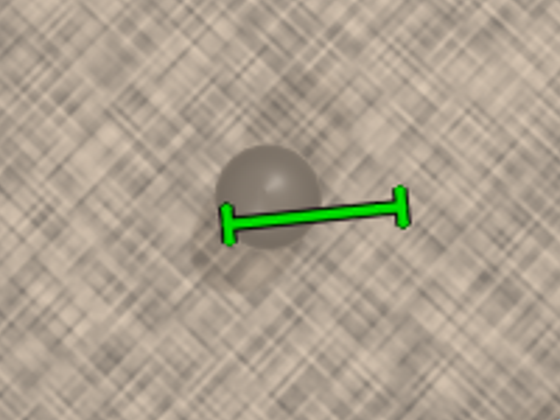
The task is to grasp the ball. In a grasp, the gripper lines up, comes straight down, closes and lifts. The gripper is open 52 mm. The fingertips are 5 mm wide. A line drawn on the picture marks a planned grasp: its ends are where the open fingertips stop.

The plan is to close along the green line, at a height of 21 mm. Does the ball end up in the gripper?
No
